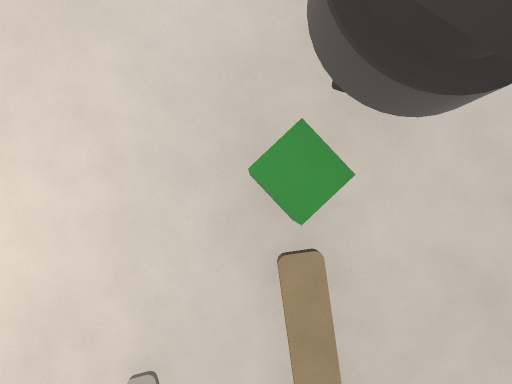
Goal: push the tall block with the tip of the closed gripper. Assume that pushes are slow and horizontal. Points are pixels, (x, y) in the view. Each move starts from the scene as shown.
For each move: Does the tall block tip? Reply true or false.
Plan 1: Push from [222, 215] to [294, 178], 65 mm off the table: true
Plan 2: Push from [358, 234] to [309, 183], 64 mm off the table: true
